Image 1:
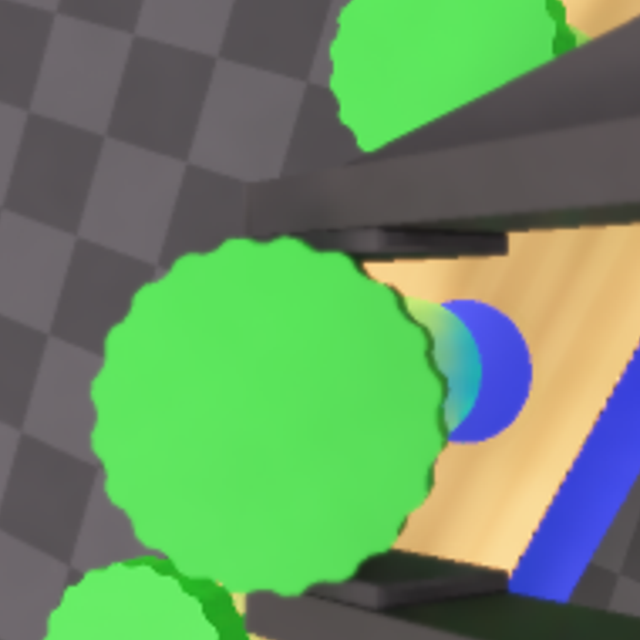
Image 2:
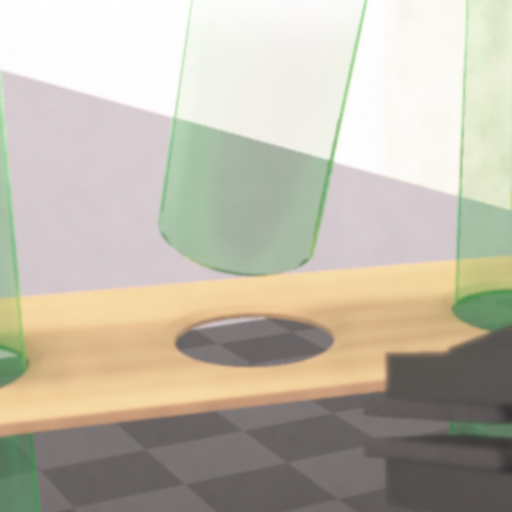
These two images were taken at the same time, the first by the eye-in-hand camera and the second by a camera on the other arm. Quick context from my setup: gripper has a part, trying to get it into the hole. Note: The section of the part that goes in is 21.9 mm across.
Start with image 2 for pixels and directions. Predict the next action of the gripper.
Tilt the part's rear end 10 degrees left and 13 degrees to the far side, pivoting on its tip. Shift the part 2 mm right and 3 mm to the near side. Then slide it straight in.
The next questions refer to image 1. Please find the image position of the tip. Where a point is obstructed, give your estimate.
[407, 370]
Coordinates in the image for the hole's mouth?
[460, 371]
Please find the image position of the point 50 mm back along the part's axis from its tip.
[366, 384]
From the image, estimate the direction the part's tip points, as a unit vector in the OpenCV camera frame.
[0.19, 0.00, 0.98]
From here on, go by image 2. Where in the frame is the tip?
[236, 239]
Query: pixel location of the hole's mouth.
[254, 333]
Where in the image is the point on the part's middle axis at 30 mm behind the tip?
[273, 33]
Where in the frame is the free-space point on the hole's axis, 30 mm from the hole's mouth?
[250, 119]
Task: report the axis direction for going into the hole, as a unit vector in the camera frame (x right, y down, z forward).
[-0.02, 0.93, 0.35]
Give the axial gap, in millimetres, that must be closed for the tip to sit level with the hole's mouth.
13 mm
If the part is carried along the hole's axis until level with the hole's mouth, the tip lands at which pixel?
[238, 327]
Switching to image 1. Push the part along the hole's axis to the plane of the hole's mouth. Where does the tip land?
[438, 369]
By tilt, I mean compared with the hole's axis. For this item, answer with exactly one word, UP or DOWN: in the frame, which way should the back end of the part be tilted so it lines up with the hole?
UP
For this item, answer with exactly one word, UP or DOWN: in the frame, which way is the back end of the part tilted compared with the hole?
DOWN
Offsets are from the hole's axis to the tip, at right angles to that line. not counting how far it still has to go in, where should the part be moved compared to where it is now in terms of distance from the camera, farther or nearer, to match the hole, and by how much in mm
nearer, 4 mm
